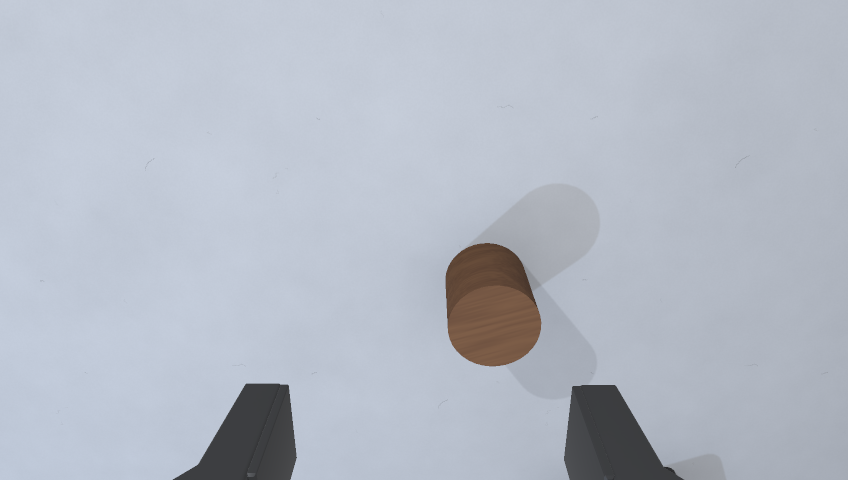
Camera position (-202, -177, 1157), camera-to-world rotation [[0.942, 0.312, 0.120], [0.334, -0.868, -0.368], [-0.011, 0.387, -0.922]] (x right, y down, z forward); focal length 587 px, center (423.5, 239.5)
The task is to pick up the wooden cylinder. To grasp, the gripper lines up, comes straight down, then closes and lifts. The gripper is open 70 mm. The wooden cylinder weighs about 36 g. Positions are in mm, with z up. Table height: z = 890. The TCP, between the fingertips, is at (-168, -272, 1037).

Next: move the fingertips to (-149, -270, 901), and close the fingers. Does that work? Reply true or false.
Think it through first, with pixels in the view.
Open fingertips: (395, 236) and (543, 236)
Their height above the table: 11 mm
Way in: clear.
The fingers overlap it by 35 mm from their tips.
They only catch its edge, so the first finger pushes it aside.
Answer: false
